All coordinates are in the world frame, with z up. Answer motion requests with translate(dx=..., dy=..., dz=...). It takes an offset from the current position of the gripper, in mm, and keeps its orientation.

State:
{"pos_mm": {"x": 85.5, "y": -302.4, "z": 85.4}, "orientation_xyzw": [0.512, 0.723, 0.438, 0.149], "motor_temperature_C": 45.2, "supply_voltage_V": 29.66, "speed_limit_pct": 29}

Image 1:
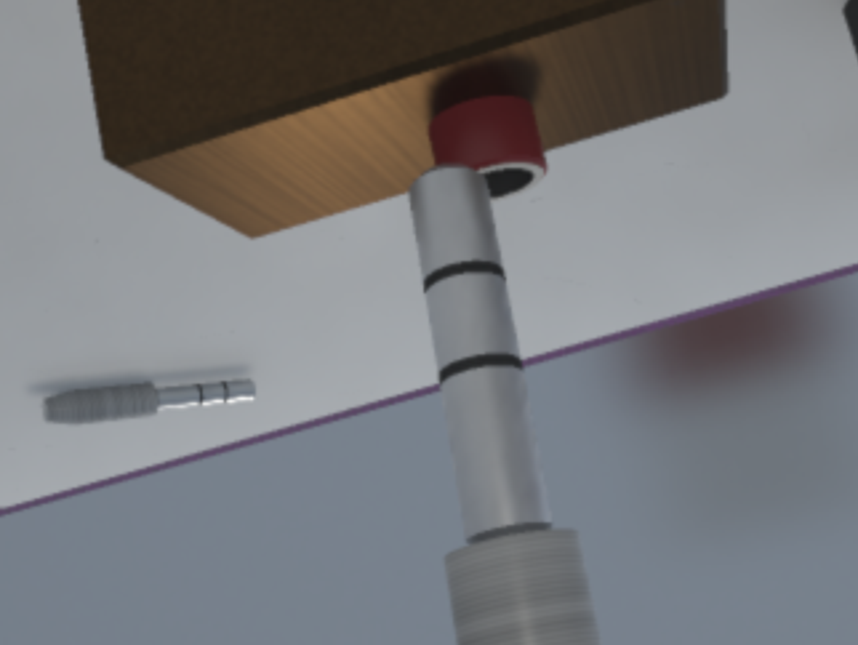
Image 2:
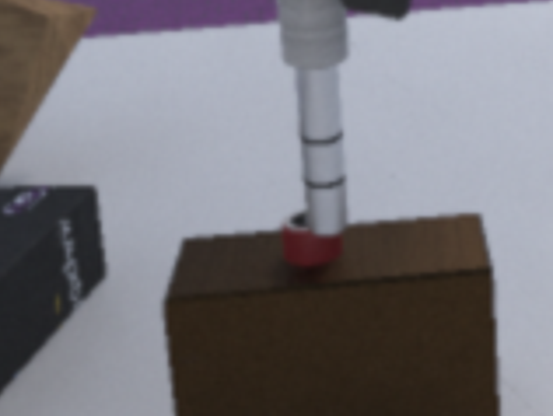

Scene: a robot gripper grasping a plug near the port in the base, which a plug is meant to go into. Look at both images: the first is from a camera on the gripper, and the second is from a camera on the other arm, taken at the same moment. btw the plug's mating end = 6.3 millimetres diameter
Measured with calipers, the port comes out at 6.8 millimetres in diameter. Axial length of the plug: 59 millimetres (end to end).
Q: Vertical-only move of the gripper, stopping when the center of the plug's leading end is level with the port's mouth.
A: translate(dx=0.0, dy=0.0, dz=-0.5)
